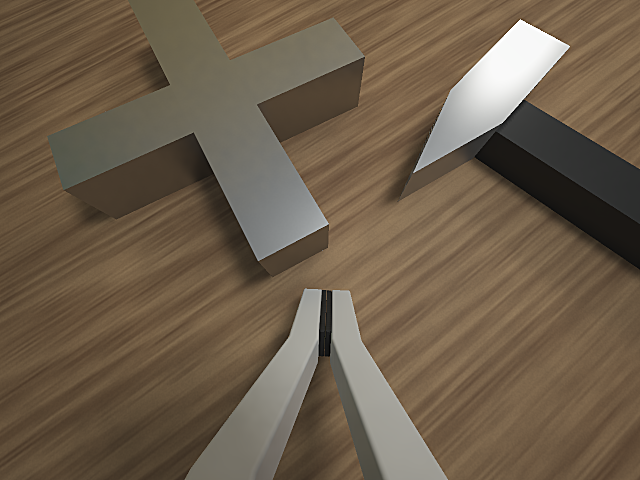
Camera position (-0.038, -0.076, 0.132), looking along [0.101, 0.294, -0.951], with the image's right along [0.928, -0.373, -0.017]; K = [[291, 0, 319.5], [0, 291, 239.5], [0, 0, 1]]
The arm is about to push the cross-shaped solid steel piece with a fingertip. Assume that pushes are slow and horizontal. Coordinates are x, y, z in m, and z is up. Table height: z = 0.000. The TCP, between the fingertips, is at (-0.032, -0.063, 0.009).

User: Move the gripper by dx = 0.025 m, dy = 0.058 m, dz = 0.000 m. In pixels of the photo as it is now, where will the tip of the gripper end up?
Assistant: (327, 168)

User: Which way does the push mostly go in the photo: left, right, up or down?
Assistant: up

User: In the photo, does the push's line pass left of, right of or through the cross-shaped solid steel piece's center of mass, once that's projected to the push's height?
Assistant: Right of it

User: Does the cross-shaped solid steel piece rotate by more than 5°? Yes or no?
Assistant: Yes
